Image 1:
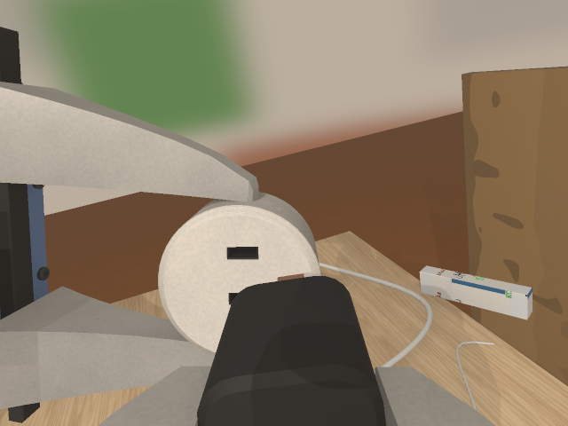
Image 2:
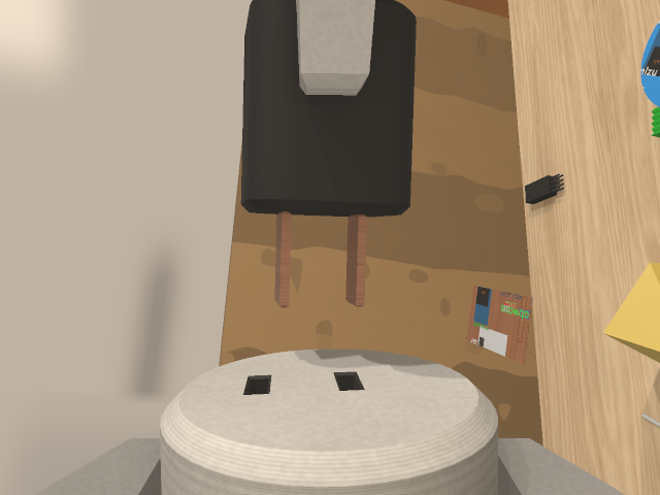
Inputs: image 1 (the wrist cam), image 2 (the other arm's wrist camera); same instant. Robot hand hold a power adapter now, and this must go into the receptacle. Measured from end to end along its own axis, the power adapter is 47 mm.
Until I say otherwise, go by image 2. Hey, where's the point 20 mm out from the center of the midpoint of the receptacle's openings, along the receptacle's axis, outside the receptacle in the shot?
[301, 240]
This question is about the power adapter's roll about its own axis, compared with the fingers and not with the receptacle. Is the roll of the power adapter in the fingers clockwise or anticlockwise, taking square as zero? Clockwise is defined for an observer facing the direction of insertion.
anticlockwise
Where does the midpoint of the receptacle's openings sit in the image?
[303, 382]
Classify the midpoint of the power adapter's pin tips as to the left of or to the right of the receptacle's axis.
right
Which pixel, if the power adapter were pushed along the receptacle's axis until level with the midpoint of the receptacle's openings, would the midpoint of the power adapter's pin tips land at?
[319, 356]
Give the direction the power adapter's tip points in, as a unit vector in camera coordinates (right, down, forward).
[-0.03, 1.00, 0.03]
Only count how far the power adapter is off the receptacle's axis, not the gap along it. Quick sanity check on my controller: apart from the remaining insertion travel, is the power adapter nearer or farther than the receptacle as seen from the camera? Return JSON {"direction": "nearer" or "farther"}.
{"direction": "farther"}
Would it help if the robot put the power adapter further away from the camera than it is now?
No
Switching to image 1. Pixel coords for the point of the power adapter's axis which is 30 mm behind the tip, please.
[296, 380]
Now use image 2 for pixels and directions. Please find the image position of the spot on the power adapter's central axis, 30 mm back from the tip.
[323, 126]
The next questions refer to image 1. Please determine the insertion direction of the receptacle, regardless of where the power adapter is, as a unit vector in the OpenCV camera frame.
[0.03, -0.20, 0.98]
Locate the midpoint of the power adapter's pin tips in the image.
[295, 301]
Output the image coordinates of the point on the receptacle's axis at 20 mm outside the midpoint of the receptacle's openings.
[232, 309]
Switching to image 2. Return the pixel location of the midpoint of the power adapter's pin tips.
[318, 304]
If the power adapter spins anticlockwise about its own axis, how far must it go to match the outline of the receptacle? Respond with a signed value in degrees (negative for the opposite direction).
-9
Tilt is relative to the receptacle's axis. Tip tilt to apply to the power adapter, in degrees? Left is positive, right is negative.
-2°
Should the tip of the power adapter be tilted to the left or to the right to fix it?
The tip should be tilted to the right.
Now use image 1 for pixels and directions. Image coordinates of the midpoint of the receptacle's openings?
[243, 276]
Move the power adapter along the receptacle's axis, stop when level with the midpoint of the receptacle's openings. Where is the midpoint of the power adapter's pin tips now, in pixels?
[295, 287]
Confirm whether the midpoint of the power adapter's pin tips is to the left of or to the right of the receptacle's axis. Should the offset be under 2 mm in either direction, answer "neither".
right
